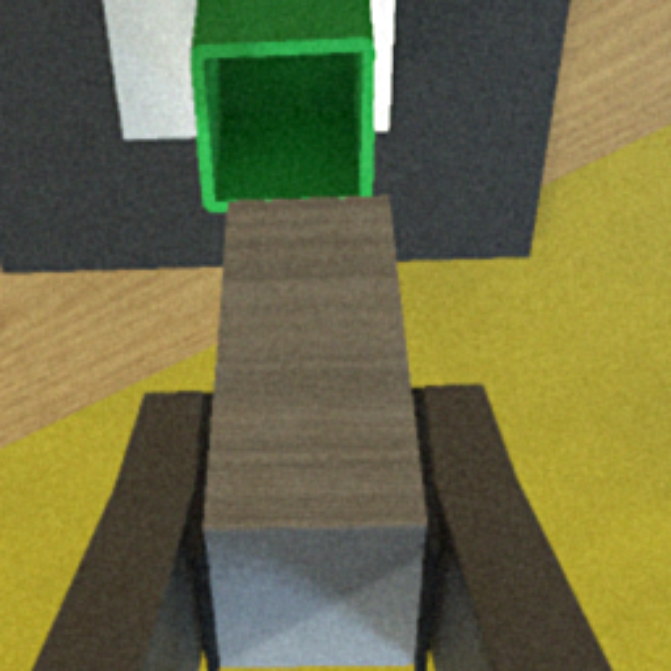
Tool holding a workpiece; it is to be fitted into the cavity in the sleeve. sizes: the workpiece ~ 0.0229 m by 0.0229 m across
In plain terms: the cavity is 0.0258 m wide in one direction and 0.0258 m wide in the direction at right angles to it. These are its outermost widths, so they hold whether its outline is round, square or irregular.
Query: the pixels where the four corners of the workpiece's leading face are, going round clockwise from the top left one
(227, 200), (388, 194), (383, 330), (237, 334)

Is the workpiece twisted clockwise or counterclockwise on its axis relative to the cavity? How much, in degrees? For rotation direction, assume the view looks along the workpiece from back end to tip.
0°

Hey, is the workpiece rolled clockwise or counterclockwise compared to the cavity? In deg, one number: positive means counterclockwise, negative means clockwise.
0

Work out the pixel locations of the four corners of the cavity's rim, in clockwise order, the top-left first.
(202, 58), (363, 51), (359, 196), (214, 201)

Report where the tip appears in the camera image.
(309, 268)

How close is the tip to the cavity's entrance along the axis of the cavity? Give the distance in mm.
36.1 mm

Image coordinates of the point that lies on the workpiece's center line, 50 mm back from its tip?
(313, 496)

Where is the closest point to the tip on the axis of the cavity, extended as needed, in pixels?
(283, 255)

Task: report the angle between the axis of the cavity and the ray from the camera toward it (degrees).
29°

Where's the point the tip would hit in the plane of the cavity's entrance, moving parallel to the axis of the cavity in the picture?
(307, 143)

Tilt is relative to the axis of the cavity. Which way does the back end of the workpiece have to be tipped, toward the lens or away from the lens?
Away from the lens

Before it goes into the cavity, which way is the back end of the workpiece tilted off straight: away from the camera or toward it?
The back end is tilted 3° toward the camera.

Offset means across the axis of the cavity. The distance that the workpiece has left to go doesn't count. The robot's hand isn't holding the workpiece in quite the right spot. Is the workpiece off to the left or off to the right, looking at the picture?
It's off to the right.

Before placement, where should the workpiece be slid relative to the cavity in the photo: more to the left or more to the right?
It should be slid more to the left.

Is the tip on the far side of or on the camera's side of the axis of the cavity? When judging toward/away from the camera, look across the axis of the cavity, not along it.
Far side

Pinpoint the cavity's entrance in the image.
(285, 130)
